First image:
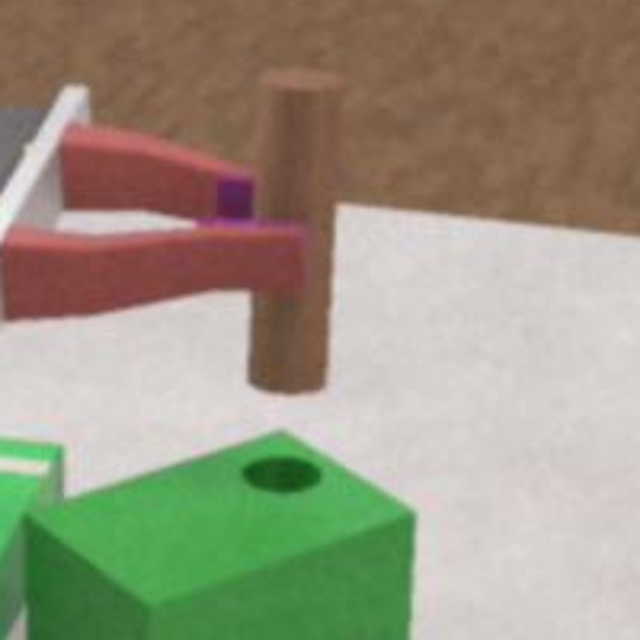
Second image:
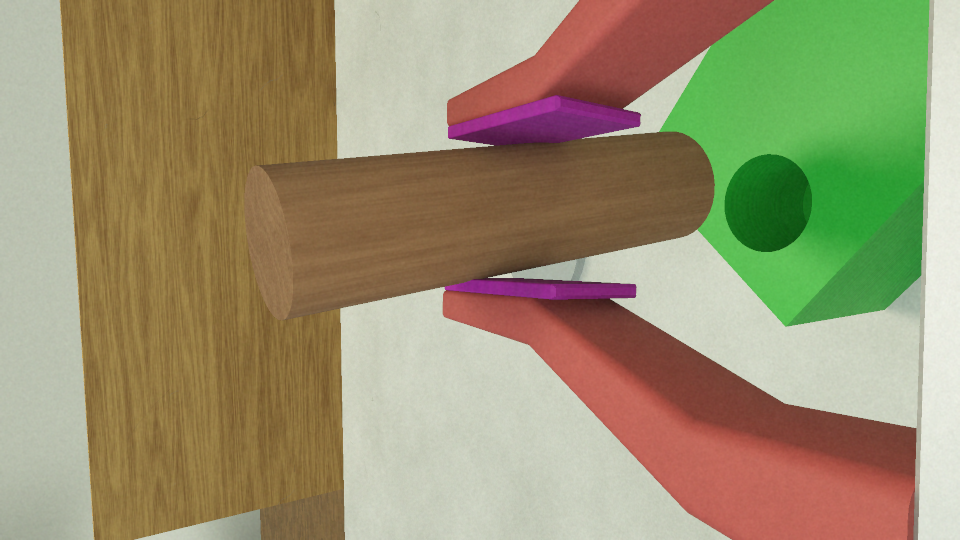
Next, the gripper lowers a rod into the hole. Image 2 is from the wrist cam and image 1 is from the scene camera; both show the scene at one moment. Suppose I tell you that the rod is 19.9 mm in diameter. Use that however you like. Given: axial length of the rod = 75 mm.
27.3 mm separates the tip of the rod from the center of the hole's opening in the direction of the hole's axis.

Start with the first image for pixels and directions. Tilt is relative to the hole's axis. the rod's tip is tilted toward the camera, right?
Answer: yes
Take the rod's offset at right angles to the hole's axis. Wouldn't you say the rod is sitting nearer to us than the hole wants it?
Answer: Yes
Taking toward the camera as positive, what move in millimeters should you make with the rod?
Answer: -3.6 mm
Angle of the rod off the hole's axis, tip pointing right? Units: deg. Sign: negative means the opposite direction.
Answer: -1
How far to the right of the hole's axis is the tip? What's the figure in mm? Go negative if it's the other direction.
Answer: +0.5
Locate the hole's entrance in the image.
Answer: (282, 474)
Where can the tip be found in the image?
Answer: (286, 382)
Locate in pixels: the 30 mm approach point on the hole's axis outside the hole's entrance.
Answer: (285, 365)
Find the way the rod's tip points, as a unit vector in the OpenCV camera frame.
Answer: [-0.03, 0.94, 0.35]
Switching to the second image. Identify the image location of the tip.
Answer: (670, 185)
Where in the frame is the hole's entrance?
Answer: (765, 203)
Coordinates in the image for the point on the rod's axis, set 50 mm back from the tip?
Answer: (437, 219)
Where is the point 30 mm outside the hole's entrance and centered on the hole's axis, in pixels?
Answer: (665, 204)
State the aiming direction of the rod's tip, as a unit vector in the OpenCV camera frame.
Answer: [0.83, -0.17, 0.52]
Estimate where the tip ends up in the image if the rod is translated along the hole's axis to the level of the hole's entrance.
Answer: (760, 186)
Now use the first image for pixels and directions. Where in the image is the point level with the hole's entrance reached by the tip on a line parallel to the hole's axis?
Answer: (284, 481)
